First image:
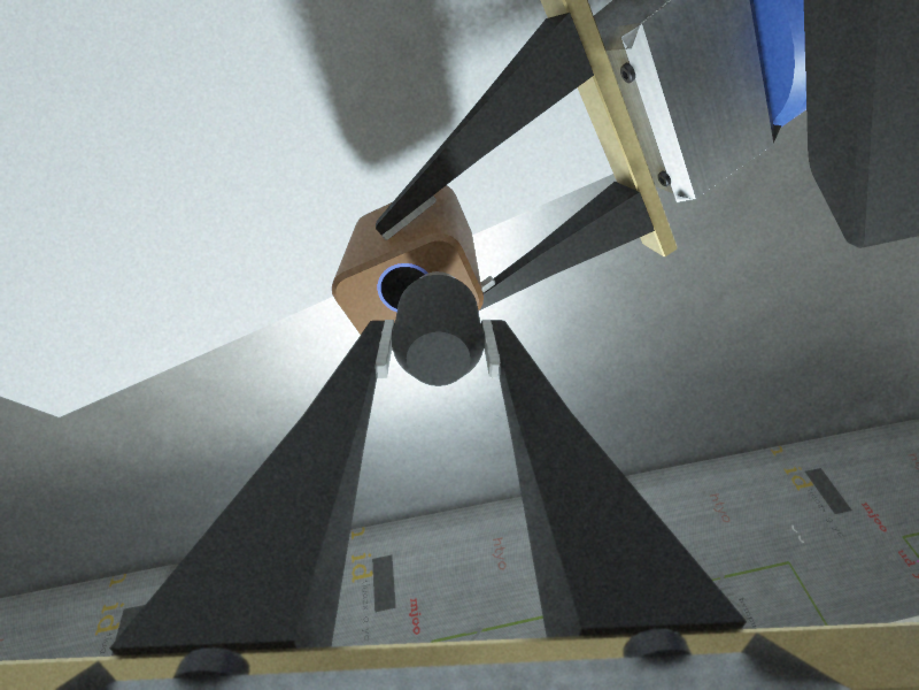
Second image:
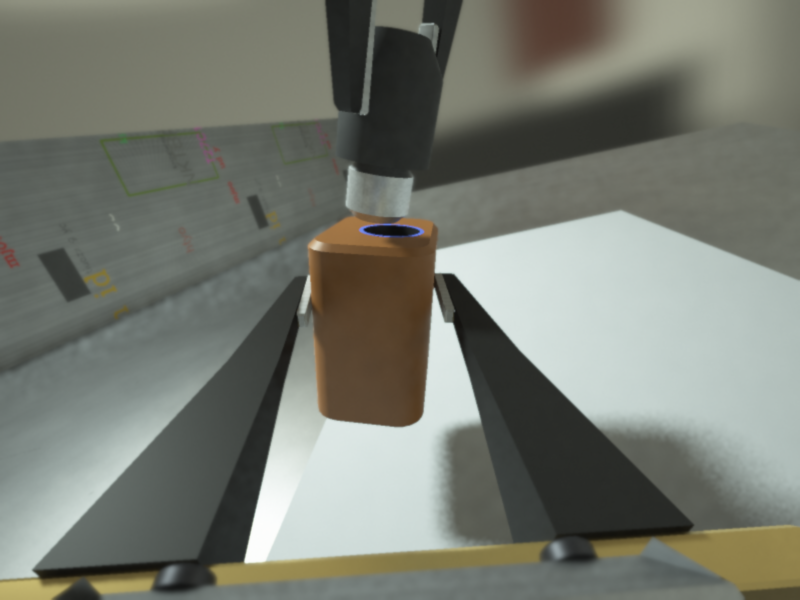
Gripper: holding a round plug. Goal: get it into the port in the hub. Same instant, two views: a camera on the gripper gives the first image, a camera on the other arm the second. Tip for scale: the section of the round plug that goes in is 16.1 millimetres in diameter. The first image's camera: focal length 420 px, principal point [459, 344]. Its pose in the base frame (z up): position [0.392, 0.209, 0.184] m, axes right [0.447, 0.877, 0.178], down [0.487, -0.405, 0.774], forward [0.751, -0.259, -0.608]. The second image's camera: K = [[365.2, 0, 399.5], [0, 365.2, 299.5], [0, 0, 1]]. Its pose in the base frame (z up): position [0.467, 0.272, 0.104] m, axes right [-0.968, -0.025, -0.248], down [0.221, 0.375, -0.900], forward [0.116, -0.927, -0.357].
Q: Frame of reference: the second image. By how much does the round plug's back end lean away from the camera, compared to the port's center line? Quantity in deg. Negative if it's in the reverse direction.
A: -4
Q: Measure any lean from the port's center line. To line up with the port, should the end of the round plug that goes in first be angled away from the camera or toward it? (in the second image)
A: toward
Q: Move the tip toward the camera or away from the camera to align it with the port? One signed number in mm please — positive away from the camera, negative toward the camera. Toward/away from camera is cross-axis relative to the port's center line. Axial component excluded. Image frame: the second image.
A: +9.3
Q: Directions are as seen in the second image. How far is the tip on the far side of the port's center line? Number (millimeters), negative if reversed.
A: -9.3
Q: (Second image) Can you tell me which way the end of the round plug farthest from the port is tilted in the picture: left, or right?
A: Right
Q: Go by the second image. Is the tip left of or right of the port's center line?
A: Left
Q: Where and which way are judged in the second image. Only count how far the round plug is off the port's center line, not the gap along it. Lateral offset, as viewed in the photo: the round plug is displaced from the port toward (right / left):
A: Left
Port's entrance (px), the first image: [406, 289]
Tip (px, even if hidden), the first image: [437, 293]
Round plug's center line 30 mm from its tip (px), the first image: [438, 340]
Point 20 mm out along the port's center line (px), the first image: [402, 324]
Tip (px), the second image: [376, 217]
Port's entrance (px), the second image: [391, 230]
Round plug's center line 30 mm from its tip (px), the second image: [391, 86]
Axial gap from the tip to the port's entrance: 5.0 mm
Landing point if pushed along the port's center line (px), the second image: [375, 236]
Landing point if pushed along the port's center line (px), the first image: [437, 285]
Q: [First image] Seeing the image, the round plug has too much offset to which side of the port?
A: The right
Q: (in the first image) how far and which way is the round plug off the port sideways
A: 10.0 mm right
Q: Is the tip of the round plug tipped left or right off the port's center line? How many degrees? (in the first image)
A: Right, 1°
